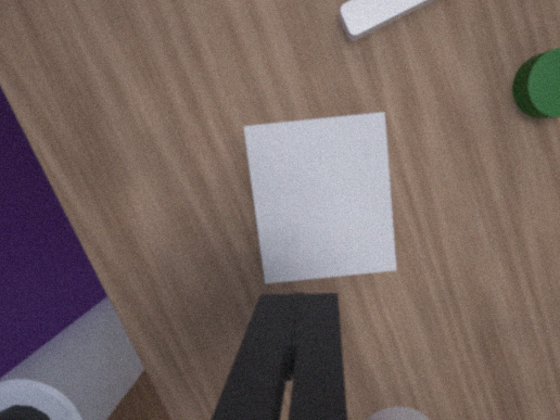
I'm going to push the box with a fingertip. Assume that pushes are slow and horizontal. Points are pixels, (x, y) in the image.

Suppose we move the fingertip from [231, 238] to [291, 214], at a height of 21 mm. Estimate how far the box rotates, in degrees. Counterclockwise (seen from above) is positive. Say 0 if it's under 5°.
0
